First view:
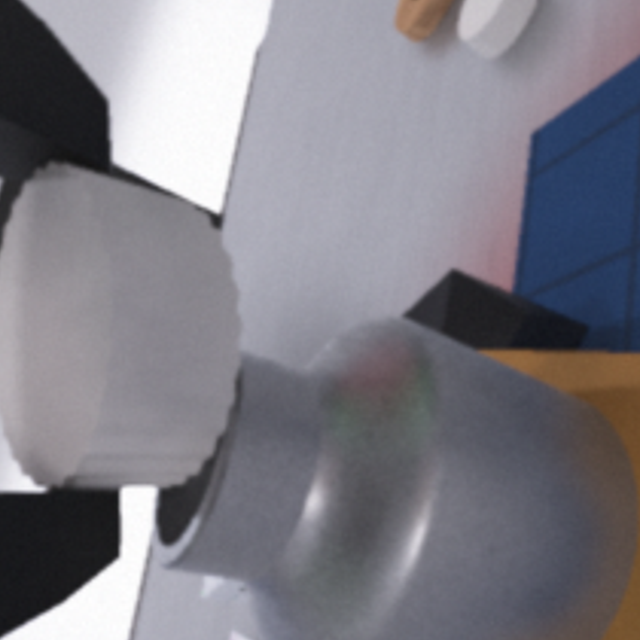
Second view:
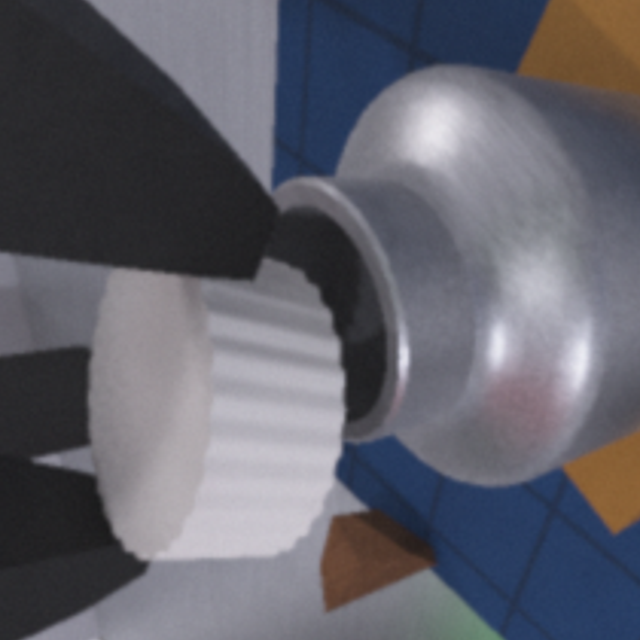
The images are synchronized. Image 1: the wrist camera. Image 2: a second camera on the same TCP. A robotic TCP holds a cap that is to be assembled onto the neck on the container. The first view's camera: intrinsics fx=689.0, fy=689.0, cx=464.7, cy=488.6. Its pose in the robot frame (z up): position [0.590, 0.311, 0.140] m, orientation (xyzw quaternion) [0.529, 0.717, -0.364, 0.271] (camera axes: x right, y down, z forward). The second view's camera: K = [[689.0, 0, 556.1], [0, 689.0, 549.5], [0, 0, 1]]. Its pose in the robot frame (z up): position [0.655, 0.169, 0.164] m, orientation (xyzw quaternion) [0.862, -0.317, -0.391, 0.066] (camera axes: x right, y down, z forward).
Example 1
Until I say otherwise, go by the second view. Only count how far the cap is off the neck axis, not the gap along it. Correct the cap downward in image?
No
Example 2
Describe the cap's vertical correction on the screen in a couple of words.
Move it up
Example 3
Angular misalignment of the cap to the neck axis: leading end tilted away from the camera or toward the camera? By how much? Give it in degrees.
1.0 degrees away
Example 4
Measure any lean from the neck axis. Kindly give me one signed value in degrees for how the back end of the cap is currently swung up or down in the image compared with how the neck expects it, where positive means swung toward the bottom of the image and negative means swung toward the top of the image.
-19.6°
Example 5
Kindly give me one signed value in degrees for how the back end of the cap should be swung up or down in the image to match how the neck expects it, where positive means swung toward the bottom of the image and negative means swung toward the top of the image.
+19.6°
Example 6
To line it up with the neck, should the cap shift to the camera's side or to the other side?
the camera's side
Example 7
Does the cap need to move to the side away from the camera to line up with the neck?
No
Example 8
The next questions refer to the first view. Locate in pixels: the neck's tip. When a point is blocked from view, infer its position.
(189, 453)
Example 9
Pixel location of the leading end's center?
(163, 346)
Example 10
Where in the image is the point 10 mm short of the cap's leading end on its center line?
(78, 335)
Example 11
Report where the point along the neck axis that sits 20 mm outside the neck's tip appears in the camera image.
(8, 406)
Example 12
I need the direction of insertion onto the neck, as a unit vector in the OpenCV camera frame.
[0.77, 0.23, 0.59]
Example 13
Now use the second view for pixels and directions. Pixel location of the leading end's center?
(264, 413)
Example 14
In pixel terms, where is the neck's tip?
(320, 320)
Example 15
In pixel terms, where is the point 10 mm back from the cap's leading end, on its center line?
(178, 402)
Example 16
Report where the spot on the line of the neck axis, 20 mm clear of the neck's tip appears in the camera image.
(144, 347)
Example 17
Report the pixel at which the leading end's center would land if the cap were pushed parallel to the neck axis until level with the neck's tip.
(307, 402)
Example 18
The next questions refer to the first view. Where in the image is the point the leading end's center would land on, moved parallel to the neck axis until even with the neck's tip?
(211, 363)
